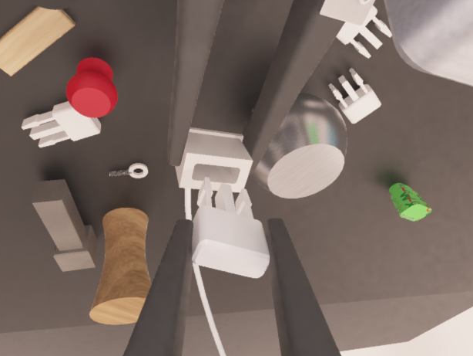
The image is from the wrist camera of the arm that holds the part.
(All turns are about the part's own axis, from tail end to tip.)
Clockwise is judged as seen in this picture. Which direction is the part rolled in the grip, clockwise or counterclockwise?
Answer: Clockwise
